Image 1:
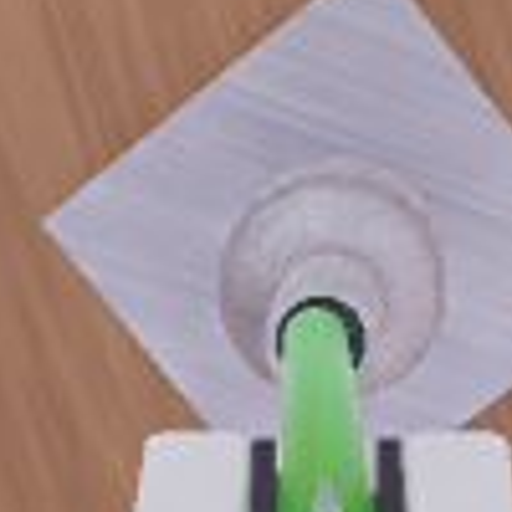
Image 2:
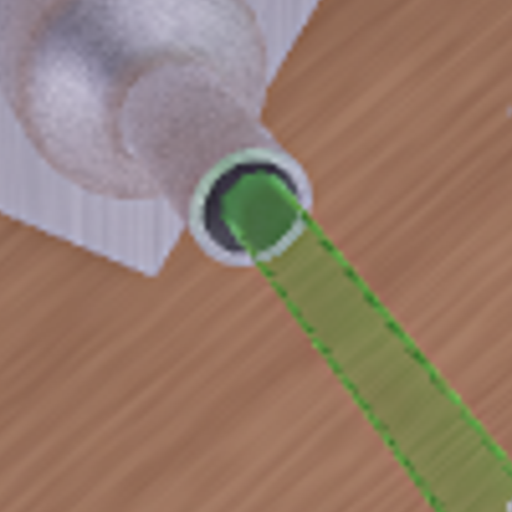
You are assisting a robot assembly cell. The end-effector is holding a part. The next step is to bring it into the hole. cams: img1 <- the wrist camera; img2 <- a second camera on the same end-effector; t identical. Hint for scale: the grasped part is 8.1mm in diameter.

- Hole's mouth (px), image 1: [321, 341]
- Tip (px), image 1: [315, 339]
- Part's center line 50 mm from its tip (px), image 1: [320, 427]
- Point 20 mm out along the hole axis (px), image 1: [315, 370]
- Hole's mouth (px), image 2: [251, 207]
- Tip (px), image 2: [255, 204]
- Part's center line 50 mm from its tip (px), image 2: [432, 434]
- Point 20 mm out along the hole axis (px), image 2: [311, 280]
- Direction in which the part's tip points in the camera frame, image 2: [-0.41, -0.43, 0.81]
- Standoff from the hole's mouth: 0.9 mm
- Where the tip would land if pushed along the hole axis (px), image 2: [252, 201]
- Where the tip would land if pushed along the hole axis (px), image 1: [315, 338]

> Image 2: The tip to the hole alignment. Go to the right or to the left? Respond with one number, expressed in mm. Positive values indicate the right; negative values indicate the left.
-0.2

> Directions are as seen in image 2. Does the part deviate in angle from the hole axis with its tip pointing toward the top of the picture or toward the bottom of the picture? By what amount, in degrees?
Up, 3°
